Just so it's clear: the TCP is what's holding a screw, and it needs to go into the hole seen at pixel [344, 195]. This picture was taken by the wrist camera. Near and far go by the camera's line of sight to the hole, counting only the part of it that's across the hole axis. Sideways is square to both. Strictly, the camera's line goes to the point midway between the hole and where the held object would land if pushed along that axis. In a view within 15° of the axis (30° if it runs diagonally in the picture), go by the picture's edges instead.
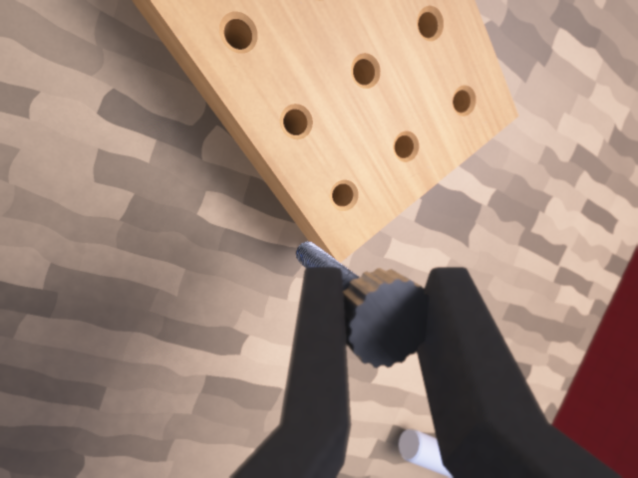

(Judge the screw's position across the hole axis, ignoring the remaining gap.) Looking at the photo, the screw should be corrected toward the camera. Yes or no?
No

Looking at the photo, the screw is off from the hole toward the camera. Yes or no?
Yes

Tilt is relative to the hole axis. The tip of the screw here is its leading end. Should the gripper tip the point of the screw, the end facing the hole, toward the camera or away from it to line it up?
Away from it

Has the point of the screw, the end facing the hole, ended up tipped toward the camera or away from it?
Toward the camera

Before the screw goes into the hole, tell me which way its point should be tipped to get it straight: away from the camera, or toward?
Away

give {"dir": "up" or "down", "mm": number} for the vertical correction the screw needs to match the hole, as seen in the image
{"dir": "up", "mm": 18.1}
